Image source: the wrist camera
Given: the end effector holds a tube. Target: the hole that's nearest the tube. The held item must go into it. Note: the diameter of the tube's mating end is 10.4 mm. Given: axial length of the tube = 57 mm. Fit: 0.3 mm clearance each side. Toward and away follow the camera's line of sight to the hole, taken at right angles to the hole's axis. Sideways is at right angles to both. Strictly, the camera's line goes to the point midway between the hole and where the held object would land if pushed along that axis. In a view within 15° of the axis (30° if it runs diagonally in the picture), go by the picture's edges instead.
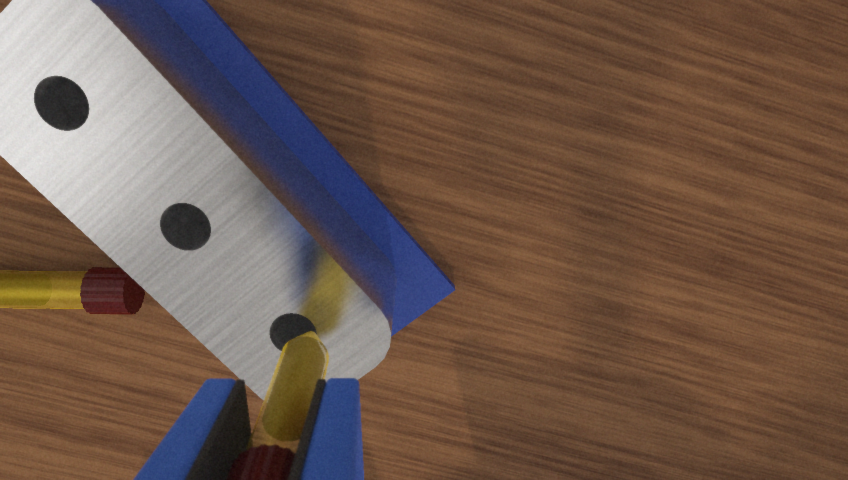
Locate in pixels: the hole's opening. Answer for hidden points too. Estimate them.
(293, 334)
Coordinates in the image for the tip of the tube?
(311, 336)
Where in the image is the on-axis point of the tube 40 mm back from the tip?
(277, 451)
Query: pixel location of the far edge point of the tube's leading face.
(309, 340)
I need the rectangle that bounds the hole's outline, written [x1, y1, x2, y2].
[269, 313, 316, 354]
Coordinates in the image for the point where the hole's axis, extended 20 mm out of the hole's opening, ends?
(272, 383)
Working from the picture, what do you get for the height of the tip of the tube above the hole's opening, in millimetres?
0 mm
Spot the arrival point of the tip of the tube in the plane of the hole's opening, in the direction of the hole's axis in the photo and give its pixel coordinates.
(311, 335)
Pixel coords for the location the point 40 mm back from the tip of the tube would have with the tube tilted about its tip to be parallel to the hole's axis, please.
(269, 452)
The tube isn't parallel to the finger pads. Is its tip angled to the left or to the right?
left
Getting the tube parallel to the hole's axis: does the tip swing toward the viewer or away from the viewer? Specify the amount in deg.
toward, 1°
